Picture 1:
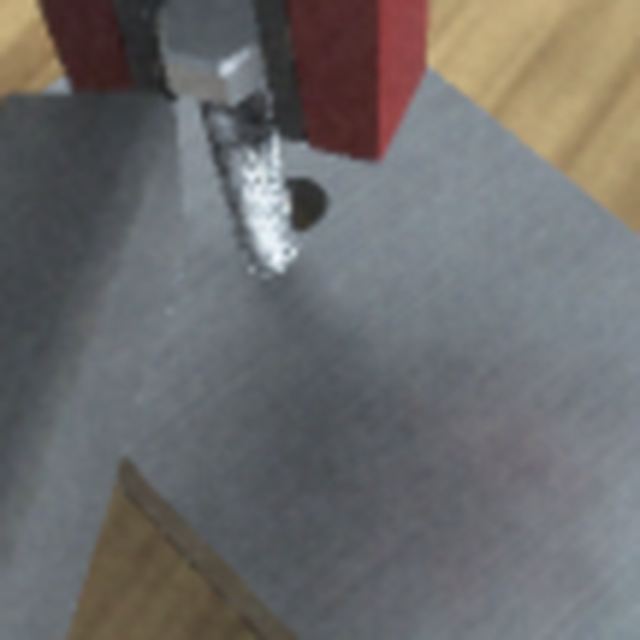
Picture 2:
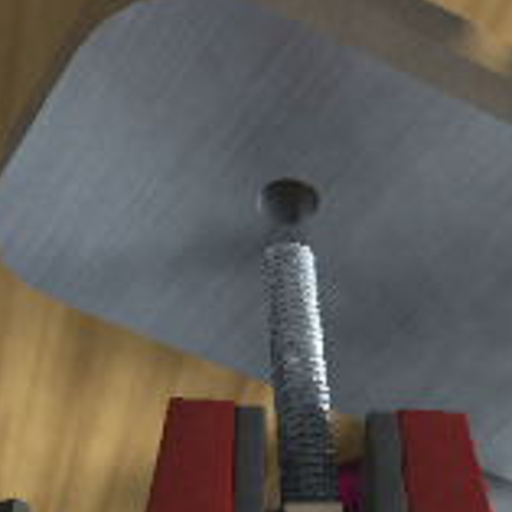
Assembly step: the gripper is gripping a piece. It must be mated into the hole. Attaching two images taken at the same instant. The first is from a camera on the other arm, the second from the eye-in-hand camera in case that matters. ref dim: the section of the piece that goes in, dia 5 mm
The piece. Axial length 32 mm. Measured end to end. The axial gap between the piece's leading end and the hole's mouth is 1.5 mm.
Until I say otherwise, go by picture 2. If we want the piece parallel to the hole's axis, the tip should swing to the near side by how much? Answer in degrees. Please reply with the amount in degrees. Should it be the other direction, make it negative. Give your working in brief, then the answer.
If it were straight, the piece would be seen about 46° from end-on
It's seen about 53° from end-on
Its rear end leans 53 - 46 = 7° to the far side, so its tip points to the near side
Answer: -7
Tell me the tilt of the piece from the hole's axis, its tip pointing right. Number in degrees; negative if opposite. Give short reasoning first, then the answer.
Tip at [289, 257]
20 mm back along its center line: [304, 443]
If it were straight, that would be at [295, 429]
The difference has a component of 8.4 px right
At about 11.65 px/mm, that's 8.4 / 11.65 = 0.7 mm
Its rear end leans asin(0.7 / 20) = 2° that way, so its tip points left
Answer: -2
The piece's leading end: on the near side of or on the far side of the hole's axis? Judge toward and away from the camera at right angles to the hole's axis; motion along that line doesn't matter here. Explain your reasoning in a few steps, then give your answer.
Picture 2: tip at [289, 257], hole at [287, 202]
Picture 1: tip at [268, 249], hole at [293, 205]
Let g be the gap along the axis, d the offset away from picture 2's camera, and s the offset to the right in picture 2
s ≈ -0.1 mm
In picture 2 it looks 5.4 mm out along the axis: 0.69 g + 0.72 d = 5.4
In picture 1 it looks -3.2 mm out along the axis: 0.62 g - 0.7 d - 0.34 s = -3.2
Solving: g = 1.6 mm, d = 6.0 mm
Answer: far side
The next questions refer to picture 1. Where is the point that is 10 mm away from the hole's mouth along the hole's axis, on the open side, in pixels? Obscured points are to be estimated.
[279, 129]
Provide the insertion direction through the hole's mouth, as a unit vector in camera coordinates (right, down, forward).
[0.02, 0.63, 0.78]
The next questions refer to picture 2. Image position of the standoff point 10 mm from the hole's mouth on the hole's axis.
[290, 279]
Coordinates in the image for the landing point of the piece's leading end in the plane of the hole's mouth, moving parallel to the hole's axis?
[288, 245]
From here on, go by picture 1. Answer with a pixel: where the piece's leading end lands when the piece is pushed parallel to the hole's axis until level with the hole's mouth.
[270, 260]
